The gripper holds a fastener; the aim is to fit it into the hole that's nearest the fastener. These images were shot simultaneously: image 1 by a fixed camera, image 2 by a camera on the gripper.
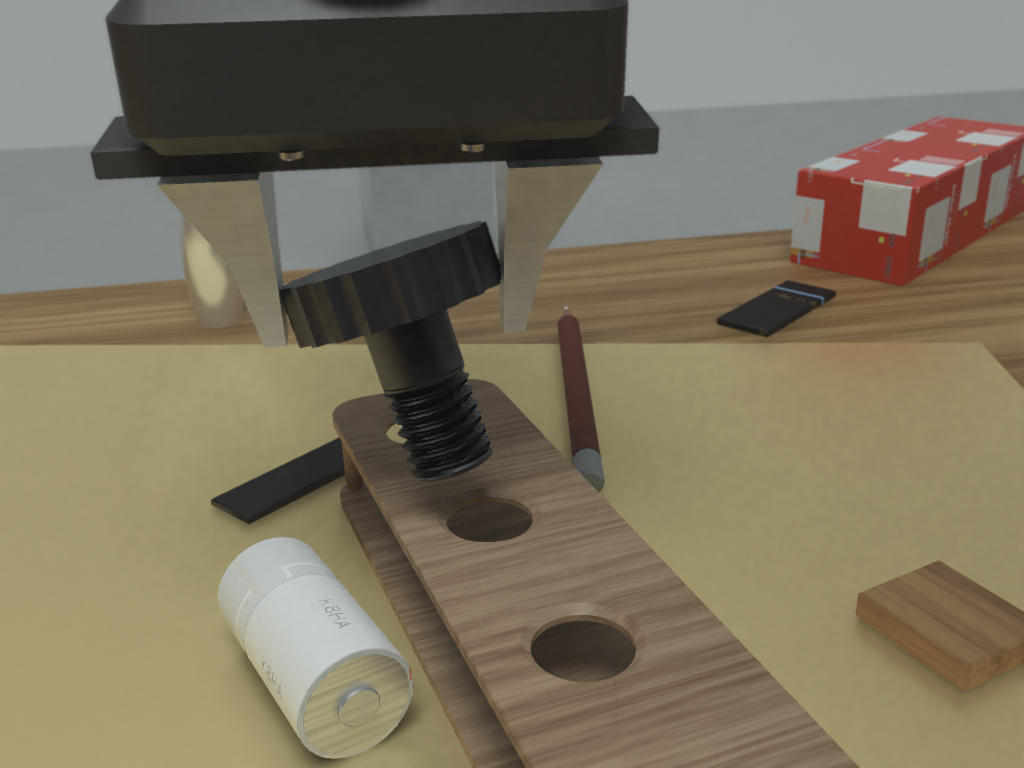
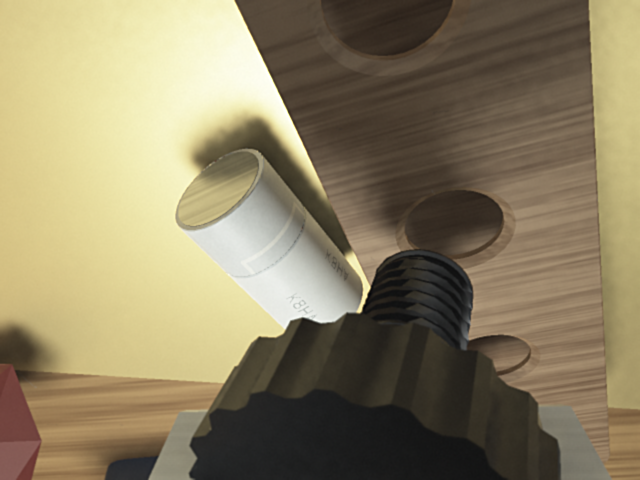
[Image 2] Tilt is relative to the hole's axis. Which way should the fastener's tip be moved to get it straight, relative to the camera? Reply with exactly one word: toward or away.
toward
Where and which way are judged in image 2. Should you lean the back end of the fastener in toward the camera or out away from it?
away
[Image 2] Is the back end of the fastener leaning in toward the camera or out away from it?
toward
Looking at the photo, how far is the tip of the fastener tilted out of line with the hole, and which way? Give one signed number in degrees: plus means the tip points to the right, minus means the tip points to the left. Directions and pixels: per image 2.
13°
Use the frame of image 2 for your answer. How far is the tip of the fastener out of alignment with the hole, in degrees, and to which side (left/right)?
13 degrees, right
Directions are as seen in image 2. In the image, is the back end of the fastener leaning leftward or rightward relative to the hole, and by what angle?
Leftward, 13°
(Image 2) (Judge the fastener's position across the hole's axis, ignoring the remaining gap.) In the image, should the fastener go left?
No
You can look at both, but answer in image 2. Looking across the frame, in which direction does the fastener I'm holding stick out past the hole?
To the left.
